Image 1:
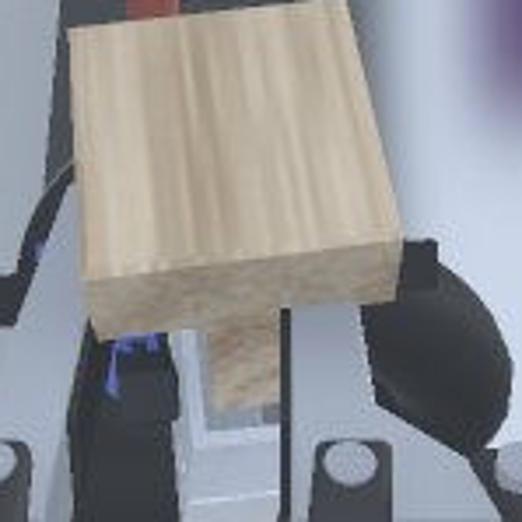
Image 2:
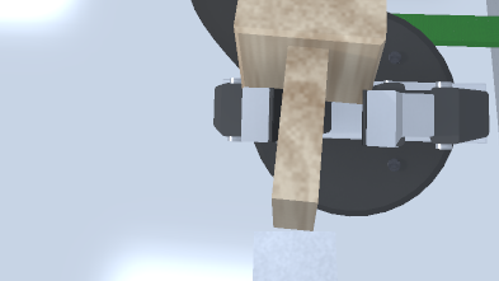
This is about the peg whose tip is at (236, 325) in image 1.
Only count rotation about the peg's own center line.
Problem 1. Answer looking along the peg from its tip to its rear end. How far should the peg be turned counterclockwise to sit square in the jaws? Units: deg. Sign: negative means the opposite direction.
8
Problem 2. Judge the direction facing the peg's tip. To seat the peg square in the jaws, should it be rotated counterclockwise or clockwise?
counterclockwise
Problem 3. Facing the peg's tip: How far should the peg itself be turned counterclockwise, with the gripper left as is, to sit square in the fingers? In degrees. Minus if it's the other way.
8
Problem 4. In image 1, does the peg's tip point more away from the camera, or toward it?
away
